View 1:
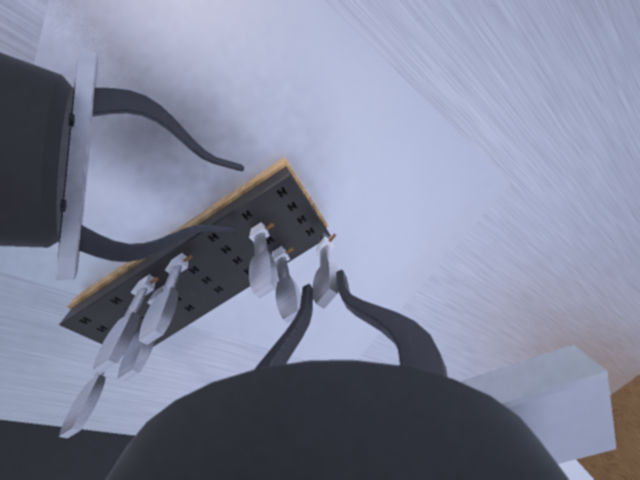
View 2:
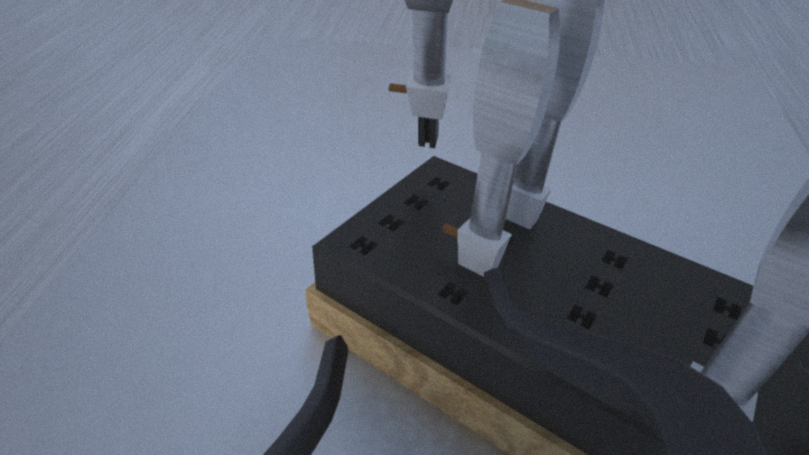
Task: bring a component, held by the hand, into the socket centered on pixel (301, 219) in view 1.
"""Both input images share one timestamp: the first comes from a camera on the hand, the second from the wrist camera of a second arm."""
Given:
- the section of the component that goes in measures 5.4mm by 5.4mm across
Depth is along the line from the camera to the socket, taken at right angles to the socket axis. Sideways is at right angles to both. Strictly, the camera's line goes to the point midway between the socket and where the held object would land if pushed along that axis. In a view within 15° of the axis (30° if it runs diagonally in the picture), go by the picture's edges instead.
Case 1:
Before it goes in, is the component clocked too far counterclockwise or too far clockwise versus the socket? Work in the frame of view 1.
counterclockwise

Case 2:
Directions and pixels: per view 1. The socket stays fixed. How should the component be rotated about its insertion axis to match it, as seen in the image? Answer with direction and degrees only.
clockwise 23 degrees

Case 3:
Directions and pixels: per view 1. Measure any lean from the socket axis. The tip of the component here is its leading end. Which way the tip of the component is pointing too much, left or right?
It points too much to the right.

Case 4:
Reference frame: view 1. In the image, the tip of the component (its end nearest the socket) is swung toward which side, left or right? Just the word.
right

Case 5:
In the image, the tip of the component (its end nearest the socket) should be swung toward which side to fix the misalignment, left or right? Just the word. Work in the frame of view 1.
left

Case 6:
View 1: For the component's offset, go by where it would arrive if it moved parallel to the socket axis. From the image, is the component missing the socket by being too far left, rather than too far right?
No

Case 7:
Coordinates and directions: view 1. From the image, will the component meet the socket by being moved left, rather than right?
Yes

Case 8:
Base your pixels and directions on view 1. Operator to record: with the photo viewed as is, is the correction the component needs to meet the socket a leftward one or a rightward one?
Leftward

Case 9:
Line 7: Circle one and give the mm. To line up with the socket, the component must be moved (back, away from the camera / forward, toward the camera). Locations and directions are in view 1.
Forward, toward the camera, 14.7 mm

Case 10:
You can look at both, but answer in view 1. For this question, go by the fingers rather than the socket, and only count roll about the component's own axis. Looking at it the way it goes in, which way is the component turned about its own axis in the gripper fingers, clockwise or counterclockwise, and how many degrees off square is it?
27° counterclockwise

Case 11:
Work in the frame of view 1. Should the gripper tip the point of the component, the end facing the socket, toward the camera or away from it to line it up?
Toward the camera

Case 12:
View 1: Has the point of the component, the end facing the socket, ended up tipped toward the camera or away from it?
Away from it

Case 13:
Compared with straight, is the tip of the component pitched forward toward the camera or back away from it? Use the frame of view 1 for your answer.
The tip is pitched back away from the camera.
